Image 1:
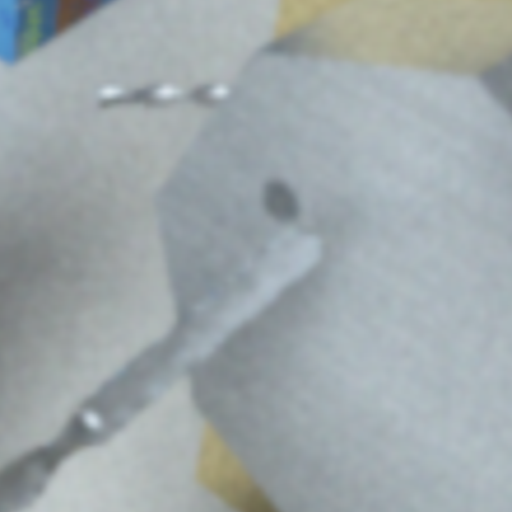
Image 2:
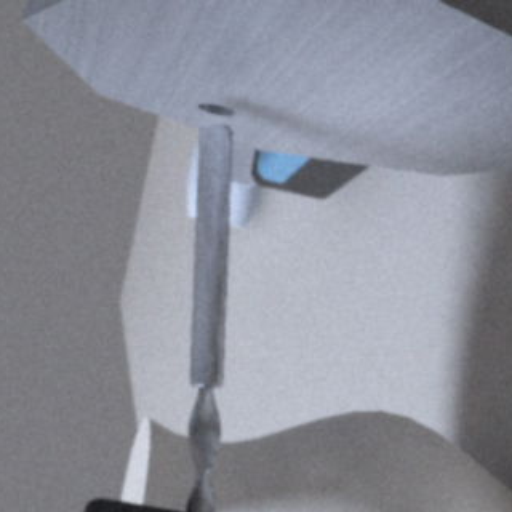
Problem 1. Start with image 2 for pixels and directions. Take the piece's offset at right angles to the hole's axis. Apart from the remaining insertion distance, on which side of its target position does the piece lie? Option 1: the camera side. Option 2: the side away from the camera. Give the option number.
1
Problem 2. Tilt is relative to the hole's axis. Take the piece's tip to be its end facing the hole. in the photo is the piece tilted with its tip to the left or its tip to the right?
left
